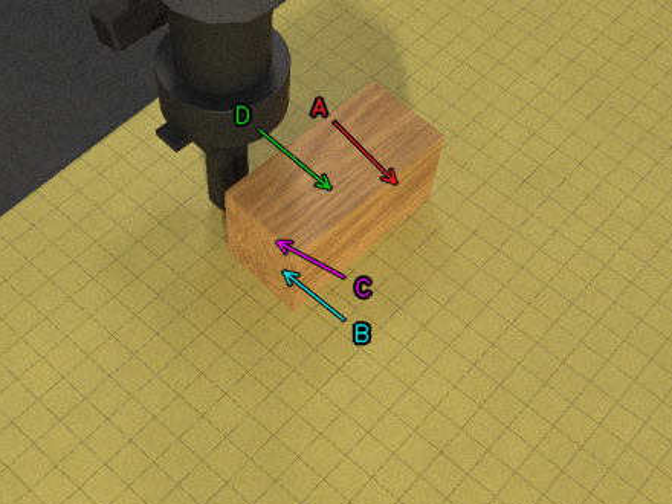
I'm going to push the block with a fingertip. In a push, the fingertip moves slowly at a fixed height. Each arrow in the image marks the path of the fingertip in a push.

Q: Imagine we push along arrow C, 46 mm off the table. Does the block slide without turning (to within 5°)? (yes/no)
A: no
